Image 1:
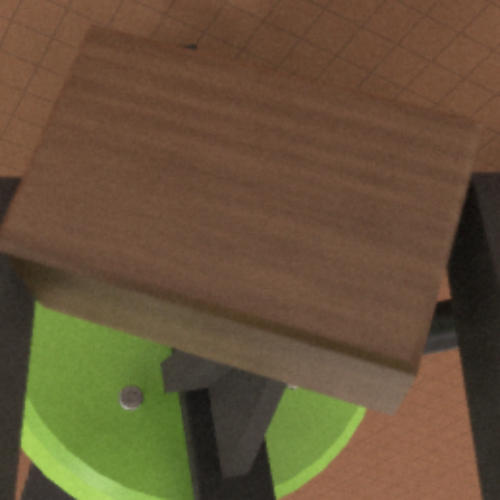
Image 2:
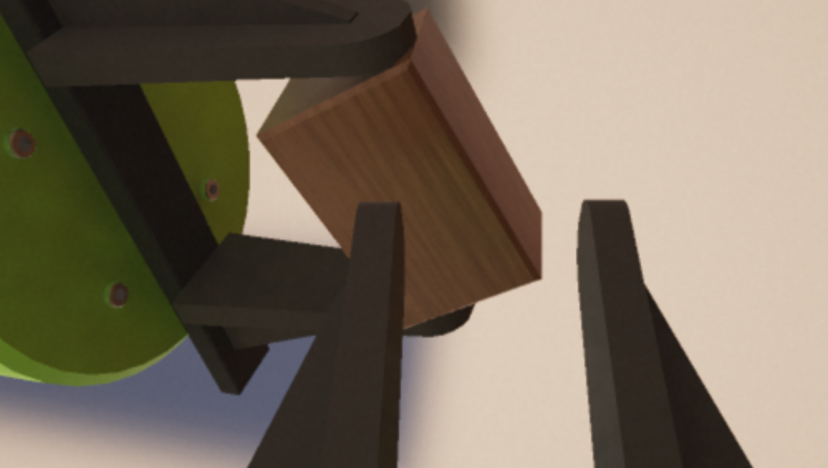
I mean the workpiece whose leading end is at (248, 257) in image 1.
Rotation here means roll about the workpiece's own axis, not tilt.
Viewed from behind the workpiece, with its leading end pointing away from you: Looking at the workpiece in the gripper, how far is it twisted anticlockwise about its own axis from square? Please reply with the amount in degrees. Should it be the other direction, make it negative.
-19
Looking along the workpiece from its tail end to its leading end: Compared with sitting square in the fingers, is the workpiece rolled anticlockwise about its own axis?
No
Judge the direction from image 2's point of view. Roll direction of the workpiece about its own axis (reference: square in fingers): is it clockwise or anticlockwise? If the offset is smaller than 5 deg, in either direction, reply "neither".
Anticlockwise
